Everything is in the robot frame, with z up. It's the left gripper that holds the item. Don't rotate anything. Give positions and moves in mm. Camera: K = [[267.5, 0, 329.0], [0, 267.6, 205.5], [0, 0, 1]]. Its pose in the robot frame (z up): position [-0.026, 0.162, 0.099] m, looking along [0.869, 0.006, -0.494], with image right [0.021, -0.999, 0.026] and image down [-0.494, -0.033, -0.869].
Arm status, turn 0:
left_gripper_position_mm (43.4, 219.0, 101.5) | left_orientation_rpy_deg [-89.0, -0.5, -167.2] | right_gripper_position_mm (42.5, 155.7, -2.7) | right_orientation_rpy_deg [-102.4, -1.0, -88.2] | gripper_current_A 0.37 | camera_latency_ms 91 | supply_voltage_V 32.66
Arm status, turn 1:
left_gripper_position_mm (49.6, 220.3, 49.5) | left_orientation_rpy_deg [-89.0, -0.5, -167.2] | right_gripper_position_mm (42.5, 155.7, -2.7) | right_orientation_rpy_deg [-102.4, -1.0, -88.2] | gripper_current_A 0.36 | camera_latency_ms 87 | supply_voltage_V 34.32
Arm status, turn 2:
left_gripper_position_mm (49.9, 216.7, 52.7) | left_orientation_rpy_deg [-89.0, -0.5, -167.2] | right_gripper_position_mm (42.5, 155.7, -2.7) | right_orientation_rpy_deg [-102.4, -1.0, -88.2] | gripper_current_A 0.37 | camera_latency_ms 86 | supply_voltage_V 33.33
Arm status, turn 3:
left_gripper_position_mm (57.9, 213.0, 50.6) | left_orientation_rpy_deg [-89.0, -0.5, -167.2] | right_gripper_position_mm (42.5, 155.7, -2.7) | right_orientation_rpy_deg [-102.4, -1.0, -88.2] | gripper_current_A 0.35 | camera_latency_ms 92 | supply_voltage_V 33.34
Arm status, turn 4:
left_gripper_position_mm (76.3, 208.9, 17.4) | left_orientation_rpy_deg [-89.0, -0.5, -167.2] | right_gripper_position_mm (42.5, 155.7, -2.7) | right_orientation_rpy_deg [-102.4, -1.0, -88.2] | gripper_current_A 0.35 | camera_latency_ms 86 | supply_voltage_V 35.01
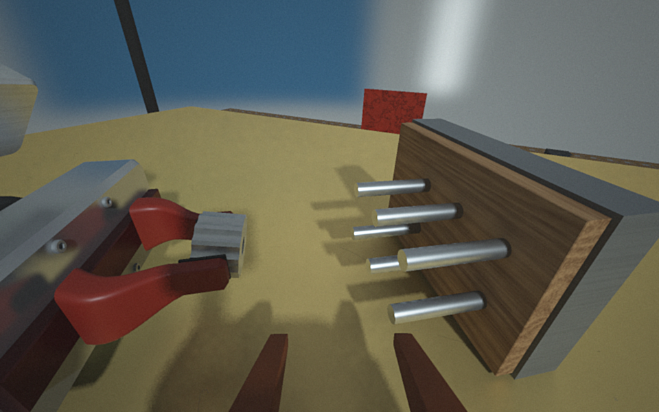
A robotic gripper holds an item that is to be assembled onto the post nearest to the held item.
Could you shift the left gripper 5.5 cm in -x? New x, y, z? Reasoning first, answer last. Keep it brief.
Now at (76.3, 208.9, 17.4)
Move by (-55.0, 0.0, 0.0)
x: 76.3 - 55.0 = 21.3
y: 208.9 + 0.0 = 208.9
z: 17.4 + 0.0 = 17.4
So: (21.3, 208.9, 17.4)
